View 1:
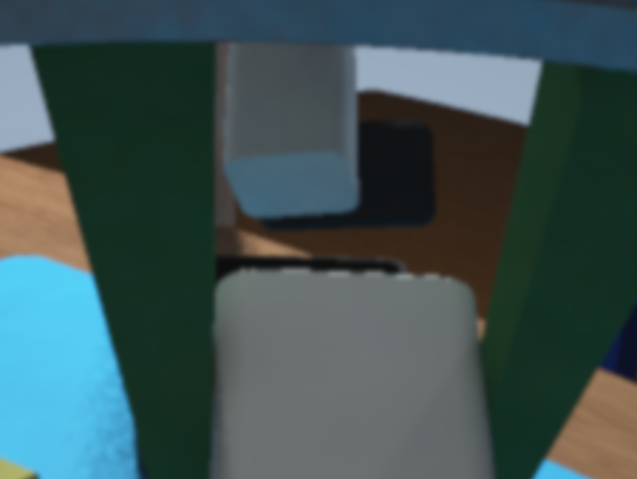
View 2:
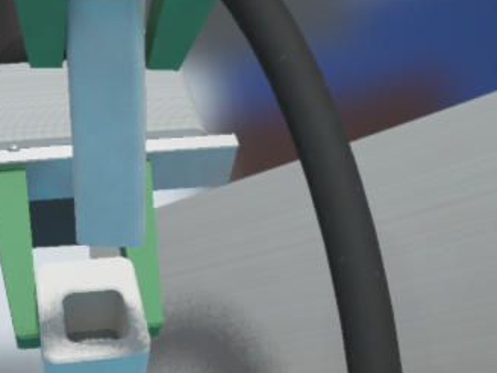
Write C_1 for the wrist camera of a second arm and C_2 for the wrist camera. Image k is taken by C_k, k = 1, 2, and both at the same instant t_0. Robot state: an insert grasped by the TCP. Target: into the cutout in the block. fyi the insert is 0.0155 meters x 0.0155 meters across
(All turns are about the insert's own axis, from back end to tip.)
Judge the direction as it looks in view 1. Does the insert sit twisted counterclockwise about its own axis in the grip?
yes
